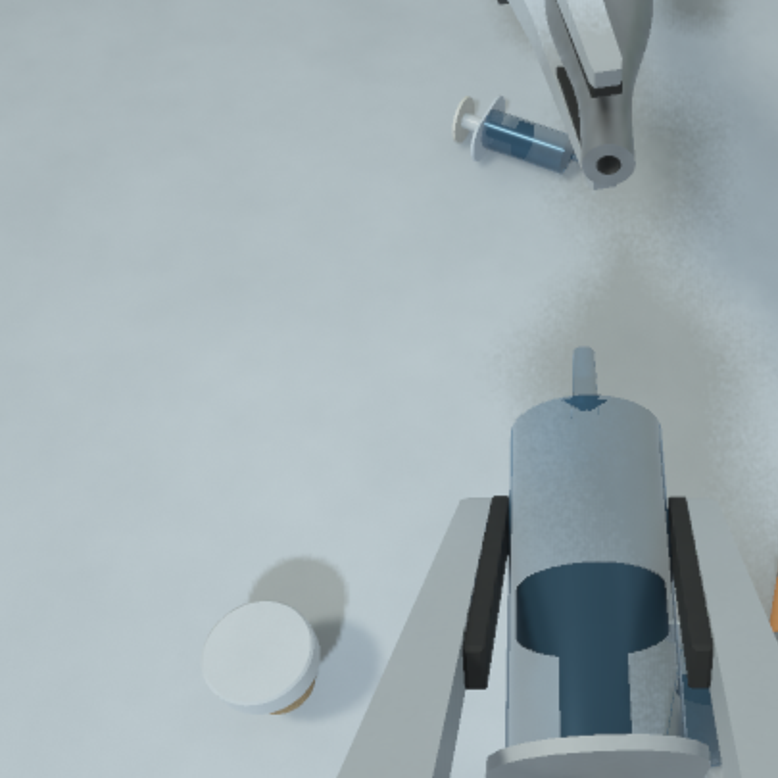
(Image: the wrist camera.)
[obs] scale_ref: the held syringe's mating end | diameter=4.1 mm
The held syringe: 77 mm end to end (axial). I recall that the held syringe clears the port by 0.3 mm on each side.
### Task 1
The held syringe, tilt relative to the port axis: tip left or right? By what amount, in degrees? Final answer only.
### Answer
0°
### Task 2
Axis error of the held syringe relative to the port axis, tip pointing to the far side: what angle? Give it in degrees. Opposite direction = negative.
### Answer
0
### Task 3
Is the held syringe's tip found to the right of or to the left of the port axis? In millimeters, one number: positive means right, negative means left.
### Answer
-6
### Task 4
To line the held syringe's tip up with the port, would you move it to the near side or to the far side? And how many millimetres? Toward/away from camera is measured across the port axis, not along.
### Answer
Far side, 6 mm
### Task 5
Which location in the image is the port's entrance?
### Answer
(608, 165)
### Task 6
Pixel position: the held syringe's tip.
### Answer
(583, 352)
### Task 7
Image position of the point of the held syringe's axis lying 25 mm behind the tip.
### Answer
(588, 500)
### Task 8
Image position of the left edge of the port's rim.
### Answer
(595, 165)
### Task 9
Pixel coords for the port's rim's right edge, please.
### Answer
(621, 164)
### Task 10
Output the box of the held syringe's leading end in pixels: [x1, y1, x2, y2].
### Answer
[573, 346, 594, 358]
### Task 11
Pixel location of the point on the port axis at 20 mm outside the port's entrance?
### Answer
(613, 246)
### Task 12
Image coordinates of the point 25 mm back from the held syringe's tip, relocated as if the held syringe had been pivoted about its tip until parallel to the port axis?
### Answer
(588, 500)
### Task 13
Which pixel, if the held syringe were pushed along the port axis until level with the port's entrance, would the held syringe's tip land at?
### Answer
(576, 141)
